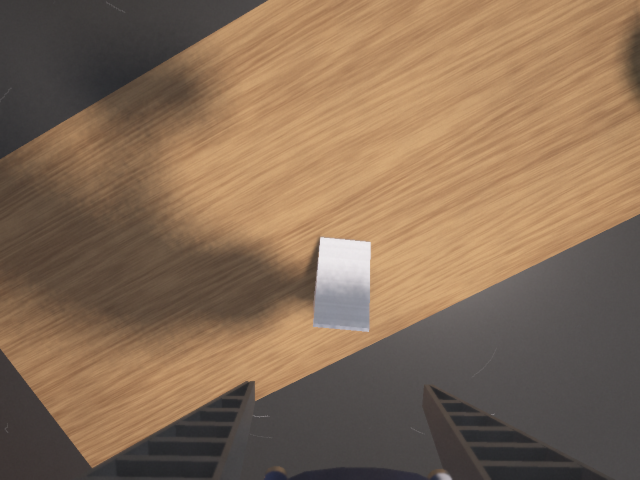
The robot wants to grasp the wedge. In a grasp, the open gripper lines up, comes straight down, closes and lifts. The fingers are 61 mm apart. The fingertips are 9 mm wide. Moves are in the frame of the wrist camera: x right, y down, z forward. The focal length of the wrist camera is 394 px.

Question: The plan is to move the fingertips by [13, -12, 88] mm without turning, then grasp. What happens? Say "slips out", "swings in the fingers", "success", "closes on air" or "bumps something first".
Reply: success

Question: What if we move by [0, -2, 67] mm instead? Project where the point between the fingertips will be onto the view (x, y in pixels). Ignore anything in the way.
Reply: [333, 341]

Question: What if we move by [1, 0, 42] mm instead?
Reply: [336, 358]

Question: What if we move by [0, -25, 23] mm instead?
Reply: [336, 311]
